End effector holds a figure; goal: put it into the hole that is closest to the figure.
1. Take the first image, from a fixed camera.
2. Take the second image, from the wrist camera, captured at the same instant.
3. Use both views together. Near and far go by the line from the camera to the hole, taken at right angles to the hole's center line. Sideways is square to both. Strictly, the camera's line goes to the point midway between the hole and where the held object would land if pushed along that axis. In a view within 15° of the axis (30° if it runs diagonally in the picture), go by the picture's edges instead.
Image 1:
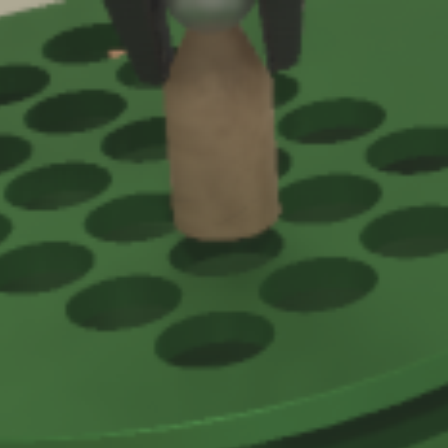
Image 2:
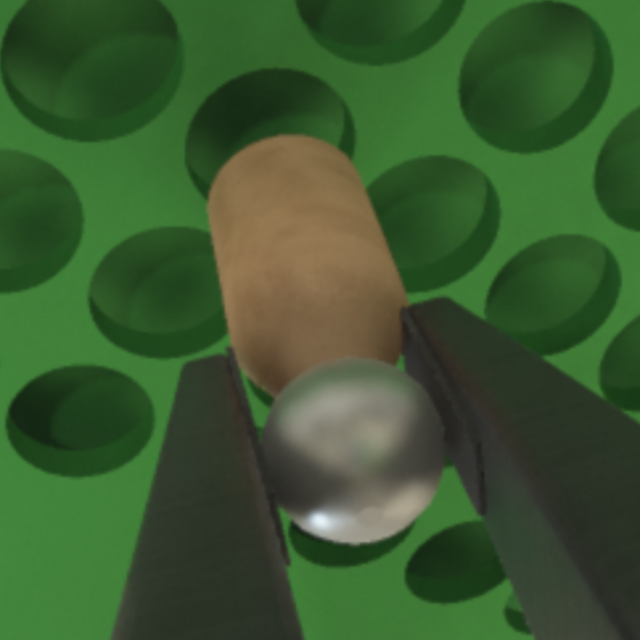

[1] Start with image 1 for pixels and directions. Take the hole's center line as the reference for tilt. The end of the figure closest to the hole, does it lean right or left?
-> It leans left.

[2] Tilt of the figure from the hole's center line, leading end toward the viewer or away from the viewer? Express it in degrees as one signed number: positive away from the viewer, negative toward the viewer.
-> 0.4

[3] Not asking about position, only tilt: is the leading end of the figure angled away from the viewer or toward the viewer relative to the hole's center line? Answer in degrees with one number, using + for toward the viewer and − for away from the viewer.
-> -0.4

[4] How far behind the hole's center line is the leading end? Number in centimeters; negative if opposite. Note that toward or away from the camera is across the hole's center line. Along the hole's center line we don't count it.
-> 0.64
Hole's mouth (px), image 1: (226, 249)
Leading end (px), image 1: (226, 219)
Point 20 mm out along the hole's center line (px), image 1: (213, 145)
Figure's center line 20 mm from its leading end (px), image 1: (219, 114)
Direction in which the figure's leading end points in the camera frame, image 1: [0.11, 0.79, 0.61]
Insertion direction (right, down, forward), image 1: [0.15, 0.79, 0.60]
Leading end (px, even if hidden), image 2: (285, 202)
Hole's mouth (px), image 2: (271, 147)
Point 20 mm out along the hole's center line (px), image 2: (305, 232)
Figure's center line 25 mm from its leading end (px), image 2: (320, 324)
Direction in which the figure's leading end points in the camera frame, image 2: [0.01, -0.66, 0.75]
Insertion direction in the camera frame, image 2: [-0.04, -0.65, 0.76]
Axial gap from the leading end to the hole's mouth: 0.30 cm
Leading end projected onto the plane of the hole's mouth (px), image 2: (281, 190)
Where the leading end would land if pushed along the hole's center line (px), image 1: (228, 233)
